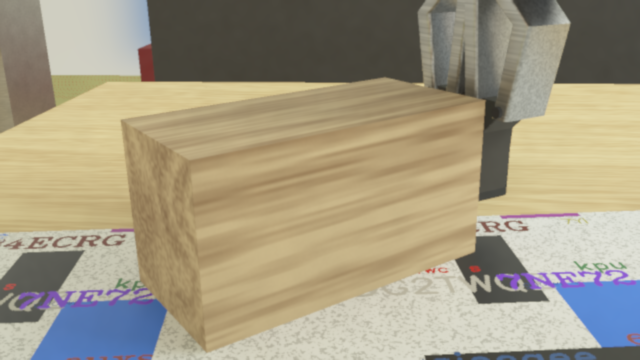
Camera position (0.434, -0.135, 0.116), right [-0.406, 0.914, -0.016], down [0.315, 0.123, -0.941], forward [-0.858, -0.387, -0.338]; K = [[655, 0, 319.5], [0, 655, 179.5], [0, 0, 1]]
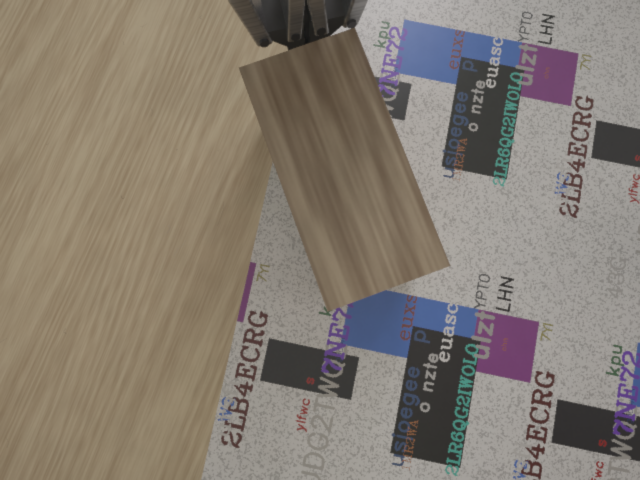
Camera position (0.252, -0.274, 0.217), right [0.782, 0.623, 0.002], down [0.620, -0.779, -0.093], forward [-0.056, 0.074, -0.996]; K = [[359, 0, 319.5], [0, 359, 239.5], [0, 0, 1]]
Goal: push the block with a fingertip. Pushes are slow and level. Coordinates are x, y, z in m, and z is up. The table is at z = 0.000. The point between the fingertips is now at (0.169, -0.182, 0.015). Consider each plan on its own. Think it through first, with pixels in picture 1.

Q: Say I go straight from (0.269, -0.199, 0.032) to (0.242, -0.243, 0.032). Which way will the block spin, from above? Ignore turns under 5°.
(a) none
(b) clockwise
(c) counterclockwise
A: Center of mass: (311, 190)
Path: (353, 242) to (265, 192)
Looking along the push, its line passes 0.017 m left of the center of mass.
Pushing on the left turns it clockwise.
Answer: b

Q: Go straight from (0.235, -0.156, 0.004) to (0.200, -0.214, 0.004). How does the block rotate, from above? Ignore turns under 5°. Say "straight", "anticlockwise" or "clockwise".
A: Center of mass: (311, 190)
Path: (509, 298) to (379, 232)
Looking along the push, its line passes 0.034 m right of the center of mass.
Pushing on the right turns it counterclockwise.
Answer: anticlockwise
